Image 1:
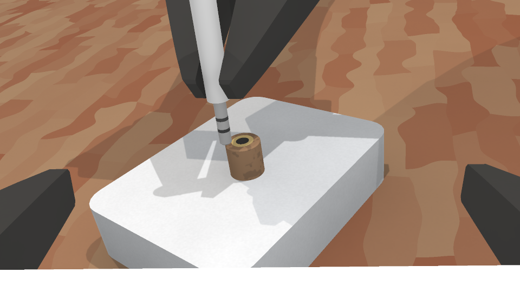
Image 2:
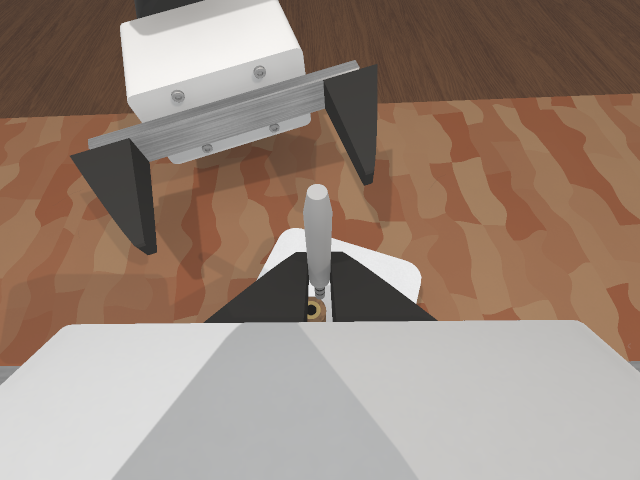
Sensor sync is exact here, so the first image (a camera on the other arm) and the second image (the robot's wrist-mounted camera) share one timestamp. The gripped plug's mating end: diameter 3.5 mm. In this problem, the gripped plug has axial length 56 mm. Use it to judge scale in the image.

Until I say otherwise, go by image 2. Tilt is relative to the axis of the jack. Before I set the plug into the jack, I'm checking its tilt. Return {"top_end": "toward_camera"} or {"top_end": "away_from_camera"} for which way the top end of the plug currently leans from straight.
{"top_end": "toward_camera"}
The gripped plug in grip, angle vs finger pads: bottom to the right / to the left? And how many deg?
0 degrees
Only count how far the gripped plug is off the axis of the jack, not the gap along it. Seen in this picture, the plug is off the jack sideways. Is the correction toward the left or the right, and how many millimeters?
Toward the left, 3 mm
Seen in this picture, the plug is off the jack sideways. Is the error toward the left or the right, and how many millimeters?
Toward the right, 3 mm
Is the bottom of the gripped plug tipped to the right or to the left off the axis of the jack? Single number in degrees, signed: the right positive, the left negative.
+1
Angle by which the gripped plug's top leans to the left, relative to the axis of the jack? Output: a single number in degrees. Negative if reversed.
+1
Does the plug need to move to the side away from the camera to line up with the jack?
No
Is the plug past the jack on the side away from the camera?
Yes
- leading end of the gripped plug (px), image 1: (226,143)
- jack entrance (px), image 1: (242,140)
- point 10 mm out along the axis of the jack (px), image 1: (237,110)
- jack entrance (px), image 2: (311,309)
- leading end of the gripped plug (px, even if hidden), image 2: (320,295)
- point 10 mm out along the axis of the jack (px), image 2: (310,298)
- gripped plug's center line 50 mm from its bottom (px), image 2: (317,208)
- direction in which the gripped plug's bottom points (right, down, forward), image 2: [0.02, 0.53, 0.85]
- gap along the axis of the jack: 2 mm
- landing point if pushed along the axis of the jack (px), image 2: (320,297)
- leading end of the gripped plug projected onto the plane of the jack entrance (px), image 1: (227,148)
